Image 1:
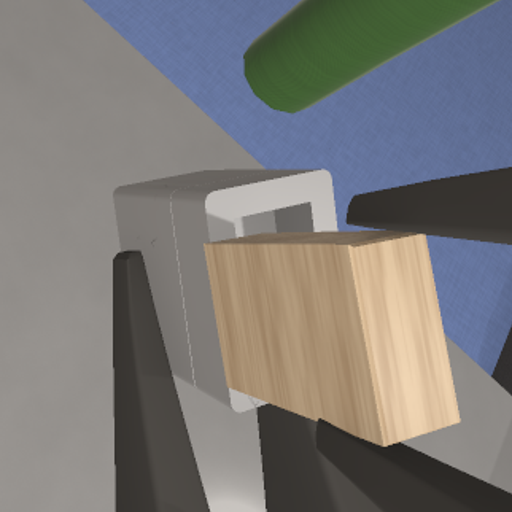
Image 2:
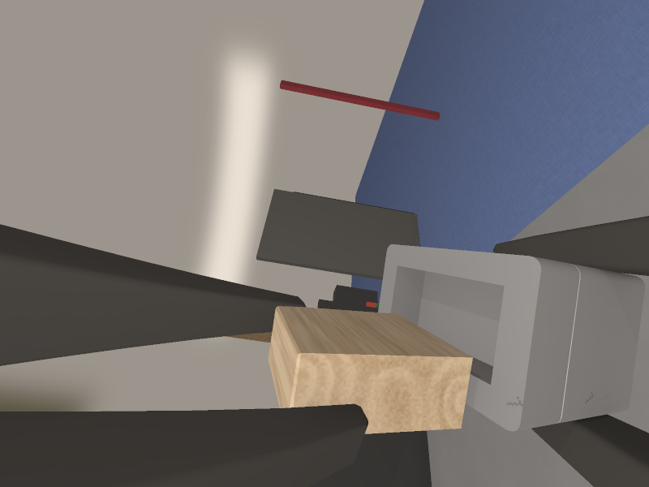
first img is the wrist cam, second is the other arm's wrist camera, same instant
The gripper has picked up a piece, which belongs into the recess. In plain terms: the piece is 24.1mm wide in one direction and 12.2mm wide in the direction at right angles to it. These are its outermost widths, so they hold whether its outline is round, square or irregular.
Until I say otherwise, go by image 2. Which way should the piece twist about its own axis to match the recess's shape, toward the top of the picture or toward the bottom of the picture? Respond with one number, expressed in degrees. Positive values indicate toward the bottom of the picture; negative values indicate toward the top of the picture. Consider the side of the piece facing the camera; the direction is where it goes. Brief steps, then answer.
Across its leading end, its midline runs from (420, 389) to (429, 331)
Matched to the recess, that would run from (421, 390) to (428, 331)
So it's rolled about 2° toward the bottom of the picture
=> -2
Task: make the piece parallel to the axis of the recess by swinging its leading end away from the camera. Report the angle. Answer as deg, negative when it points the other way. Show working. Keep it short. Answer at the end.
Leading end at (425, 360)
30 mm back along its center line: (281, 357)
If it were straight, that would be at (286, 364)
The difference has a component of 6.5 px further from the camera
At about 1.86 px/mm, that's 6.5 / 1.86 = 3.5 mm
Its tail end leans asin(3.5 / 30) = 7° that way, so its leading end points nearer to the camera
=> 7
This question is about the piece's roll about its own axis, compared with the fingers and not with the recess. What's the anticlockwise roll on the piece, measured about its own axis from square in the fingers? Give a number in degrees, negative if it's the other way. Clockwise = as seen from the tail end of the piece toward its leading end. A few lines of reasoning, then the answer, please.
Across its leading end, its midline runs from (420, 389) to (429, 331)
Square in the fingers, that would run from (415, 384) to (434, 335)
So it's rolled about 16° anticlockwise
=> 16
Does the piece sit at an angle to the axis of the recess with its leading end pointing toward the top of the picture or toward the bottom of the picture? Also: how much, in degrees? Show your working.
Leading end at (425, 360)
30 mm back along its center line: (281, 357)
If it were straight, that would be at (286, 364)
The difference has a component of 5.8 px toward the top of the picture
At about 6.27 px/mm, that's 5.8 / 6.27 = 0.9 mm
Its tail end leans asin(0.9 / 30) = 2° that way, so its leading end points toward the bottom of the picture
=> Down, 2 deg
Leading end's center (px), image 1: (244, 307)
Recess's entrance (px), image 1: (282, 288)
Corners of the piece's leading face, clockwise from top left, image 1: (202, 243), (261, 232), (285, 370), (225, 386)
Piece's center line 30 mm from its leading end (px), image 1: (405, 334)
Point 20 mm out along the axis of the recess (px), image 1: (384, 315)
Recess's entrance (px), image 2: (434, 312)
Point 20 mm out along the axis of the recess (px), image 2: (352, 308)
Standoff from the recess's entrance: 1.6 mm
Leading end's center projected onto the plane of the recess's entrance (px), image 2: (430, 360)
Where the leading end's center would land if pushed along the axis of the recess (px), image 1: (237, 305)
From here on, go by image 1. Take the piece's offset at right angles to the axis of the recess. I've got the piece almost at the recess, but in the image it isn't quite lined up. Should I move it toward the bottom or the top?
top
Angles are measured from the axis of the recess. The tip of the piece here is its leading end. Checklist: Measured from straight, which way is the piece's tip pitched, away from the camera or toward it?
The tip is pitched 3° away from the camera.
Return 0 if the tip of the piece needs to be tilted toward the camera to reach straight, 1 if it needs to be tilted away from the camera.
0
